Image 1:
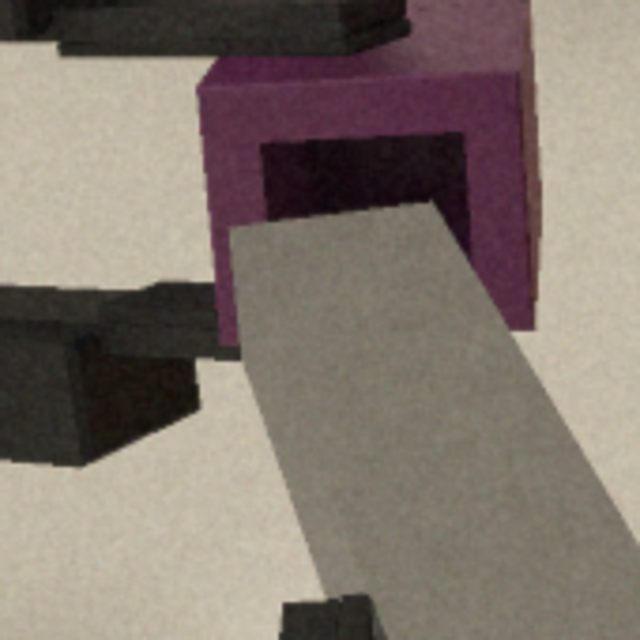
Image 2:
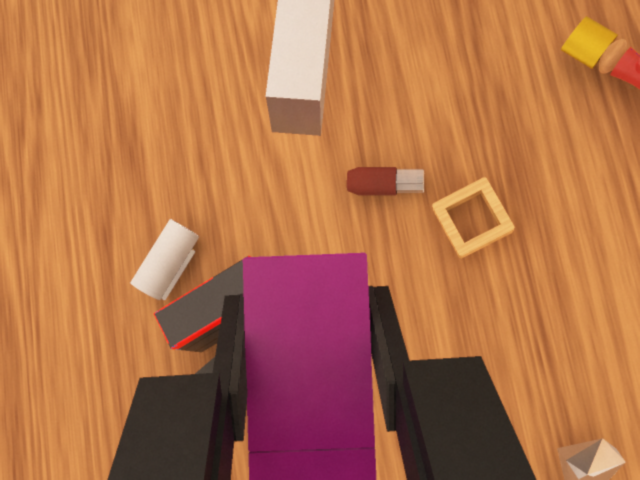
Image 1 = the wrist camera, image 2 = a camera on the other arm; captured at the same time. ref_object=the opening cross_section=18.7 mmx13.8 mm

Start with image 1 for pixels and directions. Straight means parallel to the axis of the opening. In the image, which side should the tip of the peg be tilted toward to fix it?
Right
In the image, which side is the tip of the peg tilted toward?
Left
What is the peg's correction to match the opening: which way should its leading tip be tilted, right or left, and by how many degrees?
Right, 14 degrees
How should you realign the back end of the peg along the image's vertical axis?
Tilt it up
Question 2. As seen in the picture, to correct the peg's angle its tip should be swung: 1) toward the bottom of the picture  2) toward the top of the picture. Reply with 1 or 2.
1
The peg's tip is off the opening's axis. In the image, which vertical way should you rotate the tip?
Down
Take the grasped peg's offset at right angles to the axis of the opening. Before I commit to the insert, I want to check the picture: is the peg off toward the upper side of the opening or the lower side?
It's off toward the upper side in the picture.
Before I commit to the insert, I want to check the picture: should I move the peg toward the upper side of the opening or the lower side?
Move it toward the lower side in the picture.
